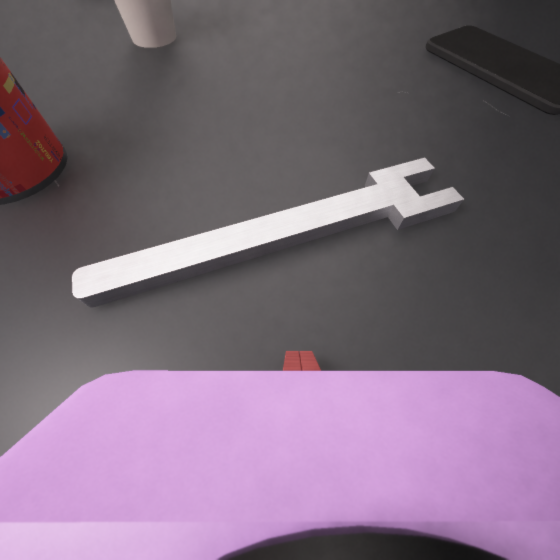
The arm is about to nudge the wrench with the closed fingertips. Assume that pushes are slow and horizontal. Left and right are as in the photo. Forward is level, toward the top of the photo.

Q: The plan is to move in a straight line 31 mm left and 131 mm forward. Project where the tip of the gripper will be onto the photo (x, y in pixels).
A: (248, 172)

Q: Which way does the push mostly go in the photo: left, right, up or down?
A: up

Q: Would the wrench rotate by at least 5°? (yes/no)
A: yes

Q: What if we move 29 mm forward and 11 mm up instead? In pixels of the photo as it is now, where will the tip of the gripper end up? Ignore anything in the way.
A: (298, 298)

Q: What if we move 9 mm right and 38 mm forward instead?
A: (312, 293)
